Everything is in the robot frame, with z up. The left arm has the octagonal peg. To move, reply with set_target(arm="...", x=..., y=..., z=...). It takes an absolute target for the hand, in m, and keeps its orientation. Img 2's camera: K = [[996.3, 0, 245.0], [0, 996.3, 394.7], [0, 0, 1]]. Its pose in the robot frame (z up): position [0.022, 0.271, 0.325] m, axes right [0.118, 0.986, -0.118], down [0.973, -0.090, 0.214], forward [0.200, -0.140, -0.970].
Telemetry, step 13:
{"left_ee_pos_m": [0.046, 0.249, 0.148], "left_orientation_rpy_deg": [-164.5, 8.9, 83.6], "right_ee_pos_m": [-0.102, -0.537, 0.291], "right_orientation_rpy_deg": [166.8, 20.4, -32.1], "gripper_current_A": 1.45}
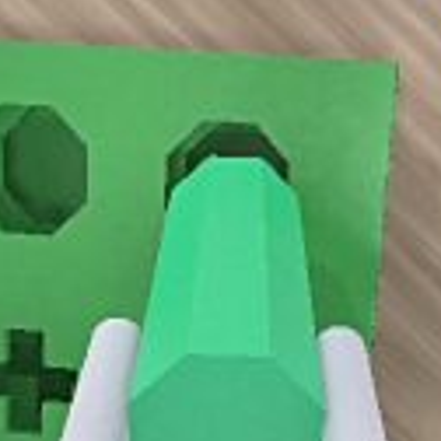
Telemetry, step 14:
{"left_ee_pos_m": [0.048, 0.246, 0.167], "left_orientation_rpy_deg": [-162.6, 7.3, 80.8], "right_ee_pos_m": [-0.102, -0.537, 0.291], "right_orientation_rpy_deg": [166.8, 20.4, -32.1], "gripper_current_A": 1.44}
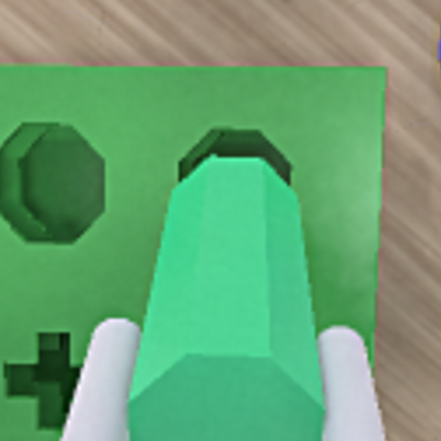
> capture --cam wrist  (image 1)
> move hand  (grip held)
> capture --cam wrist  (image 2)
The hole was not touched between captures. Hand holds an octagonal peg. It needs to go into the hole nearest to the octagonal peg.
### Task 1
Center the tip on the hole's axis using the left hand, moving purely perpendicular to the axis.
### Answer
set_target(arm="left", x=0.041, y=0.242, z=0.167)
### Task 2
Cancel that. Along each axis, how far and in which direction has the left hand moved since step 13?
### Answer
[0.002, -0.003, 0.019]
